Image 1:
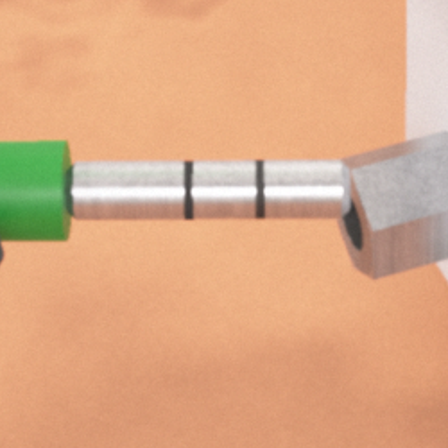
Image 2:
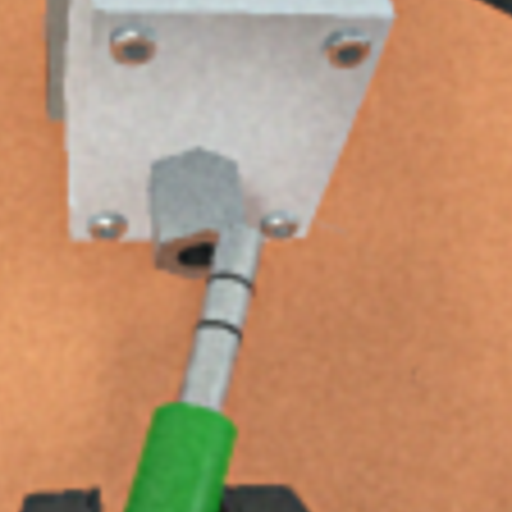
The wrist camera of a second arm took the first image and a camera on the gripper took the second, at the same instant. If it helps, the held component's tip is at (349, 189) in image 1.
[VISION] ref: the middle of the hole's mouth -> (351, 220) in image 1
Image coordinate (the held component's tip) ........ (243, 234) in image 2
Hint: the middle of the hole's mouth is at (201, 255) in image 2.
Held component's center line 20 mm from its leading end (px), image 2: (212, 356)
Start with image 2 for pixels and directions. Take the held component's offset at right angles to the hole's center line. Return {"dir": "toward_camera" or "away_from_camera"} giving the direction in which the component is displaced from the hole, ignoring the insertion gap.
{"dir": "toward_camera"}
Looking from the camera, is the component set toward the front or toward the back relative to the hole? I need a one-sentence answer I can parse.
It is set toward the front.
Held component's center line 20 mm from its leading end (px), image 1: (161, 190)
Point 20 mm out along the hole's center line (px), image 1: (181, 267)
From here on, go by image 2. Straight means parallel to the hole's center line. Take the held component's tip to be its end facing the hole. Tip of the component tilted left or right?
Right
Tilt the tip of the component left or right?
Left
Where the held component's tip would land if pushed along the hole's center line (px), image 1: (365, 184)
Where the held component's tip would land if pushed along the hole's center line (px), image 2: (241, 222)
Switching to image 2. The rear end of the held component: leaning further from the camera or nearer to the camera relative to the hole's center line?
Nearer
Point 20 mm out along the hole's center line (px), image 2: (214, 382)
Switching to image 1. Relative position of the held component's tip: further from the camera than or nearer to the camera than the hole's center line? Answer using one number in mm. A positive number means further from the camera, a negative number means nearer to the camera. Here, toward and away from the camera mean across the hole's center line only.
-9.2
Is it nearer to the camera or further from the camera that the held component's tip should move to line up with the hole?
Further
